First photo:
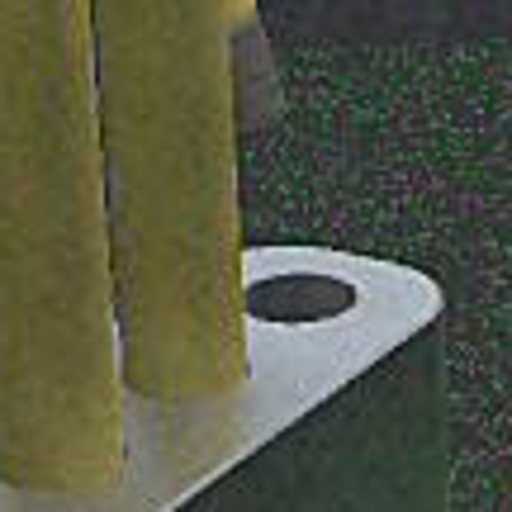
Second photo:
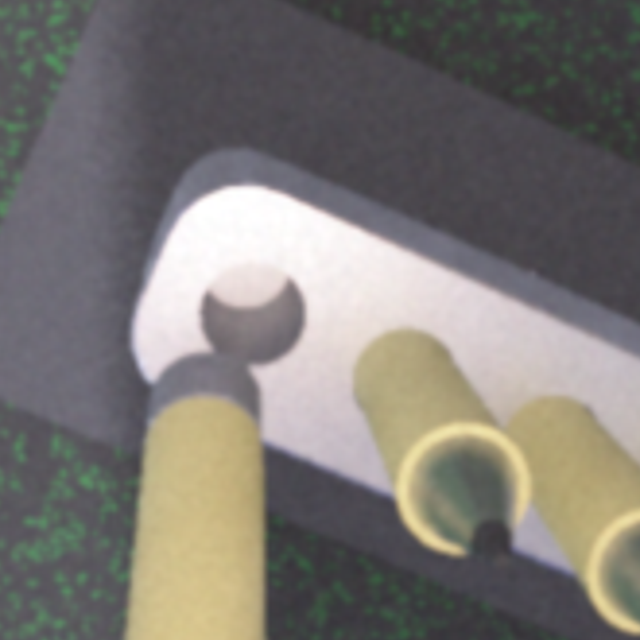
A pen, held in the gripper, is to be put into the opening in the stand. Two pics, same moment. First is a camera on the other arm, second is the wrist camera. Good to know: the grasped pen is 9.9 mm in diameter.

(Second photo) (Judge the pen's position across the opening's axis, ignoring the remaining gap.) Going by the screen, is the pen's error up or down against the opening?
The error is down on the screen.

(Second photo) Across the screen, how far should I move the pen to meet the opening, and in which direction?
4.5 mm to the right

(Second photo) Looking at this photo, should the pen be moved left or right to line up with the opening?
It should be moved right.

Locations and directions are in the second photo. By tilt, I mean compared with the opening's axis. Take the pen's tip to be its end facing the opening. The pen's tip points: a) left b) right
b

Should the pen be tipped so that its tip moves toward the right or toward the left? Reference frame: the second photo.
Its tip should move toward the left.

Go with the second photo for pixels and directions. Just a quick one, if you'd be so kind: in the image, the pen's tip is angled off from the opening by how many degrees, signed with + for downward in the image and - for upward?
-15°

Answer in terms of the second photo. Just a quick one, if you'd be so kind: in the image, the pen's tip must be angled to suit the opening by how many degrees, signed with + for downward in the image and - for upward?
+15°
